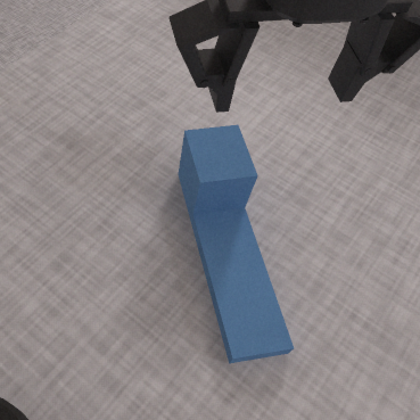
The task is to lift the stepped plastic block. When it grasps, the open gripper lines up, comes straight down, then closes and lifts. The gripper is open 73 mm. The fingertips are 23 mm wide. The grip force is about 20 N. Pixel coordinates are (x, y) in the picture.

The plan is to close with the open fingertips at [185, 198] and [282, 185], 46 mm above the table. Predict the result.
It's held firmly, and lifts cleanly.
